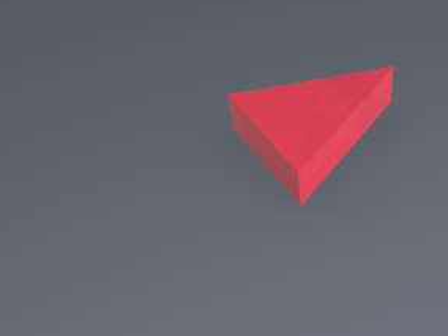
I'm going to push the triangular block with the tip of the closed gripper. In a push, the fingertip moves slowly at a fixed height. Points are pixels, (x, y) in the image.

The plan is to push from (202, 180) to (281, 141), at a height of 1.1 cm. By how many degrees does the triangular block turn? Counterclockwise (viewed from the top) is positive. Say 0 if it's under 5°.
0
